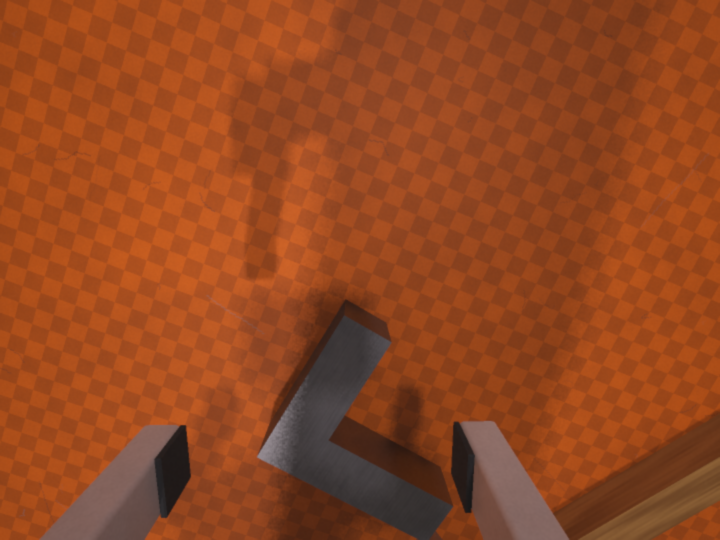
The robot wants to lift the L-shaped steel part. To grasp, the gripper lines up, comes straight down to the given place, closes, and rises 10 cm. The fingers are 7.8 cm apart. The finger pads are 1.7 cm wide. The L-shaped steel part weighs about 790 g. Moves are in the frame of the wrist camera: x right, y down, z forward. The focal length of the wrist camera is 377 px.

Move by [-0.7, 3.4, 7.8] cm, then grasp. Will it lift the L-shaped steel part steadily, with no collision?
Yes
